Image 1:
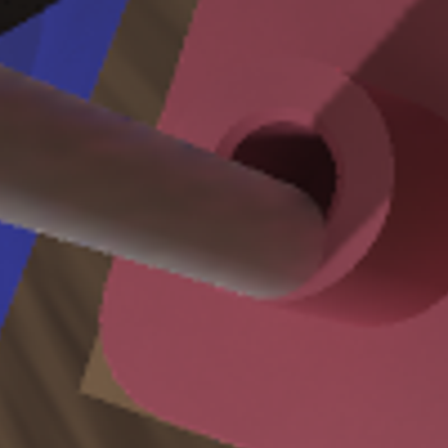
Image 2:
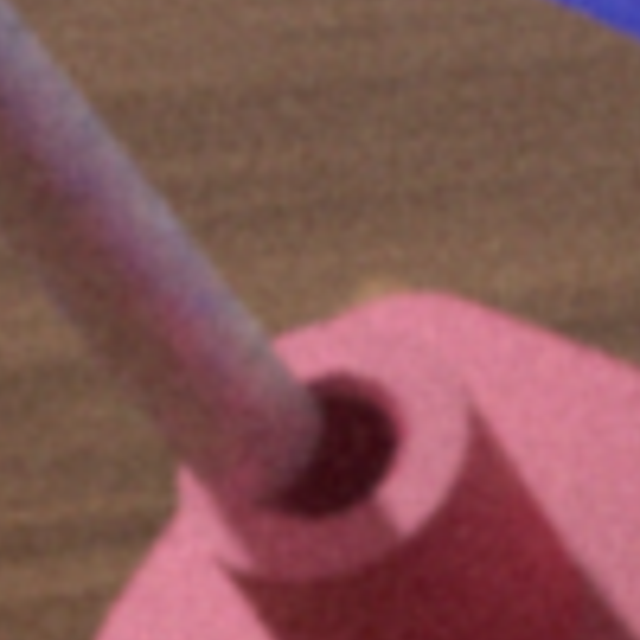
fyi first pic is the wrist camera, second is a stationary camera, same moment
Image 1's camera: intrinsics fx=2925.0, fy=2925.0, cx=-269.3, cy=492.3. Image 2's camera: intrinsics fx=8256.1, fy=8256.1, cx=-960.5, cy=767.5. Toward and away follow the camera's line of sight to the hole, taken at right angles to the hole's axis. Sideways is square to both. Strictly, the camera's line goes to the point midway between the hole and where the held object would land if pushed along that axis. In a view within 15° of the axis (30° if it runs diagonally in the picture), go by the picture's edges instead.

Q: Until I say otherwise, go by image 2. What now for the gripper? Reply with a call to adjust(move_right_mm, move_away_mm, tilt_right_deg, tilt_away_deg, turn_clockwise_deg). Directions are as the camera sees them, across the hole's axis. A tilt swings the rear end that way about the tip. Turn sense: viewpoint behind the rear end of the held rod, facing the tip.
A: adjust(3.0, -3.2, 2, 3, 0)
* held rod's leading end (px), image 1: (269, 240)
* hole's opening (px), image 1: (274, 179)
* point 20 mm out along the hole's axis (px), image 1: (158, 140)
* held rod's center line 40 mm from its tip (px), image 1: (52, 162)
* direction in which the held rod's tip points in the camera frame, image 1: [0.48, 0.04, 0.87]
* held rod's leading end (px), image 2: (253, 438)
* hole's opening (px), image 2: (323, 448)
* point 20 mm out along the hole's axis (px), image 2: (199, 263)
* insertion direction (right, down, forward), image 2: [0.46, 0.49, 0.74]
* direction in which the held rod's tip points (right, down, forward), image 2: [0.48, 0.44, 0.76]
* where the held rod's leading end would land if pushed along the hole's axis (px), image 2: (256, 442)
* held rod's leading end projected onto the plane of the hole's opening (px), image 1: (271, 240)

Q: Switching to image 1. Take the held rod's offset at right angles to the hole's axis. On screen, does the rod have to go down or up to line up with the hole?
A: Up

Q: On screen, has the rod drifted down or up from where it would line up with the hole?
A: Down
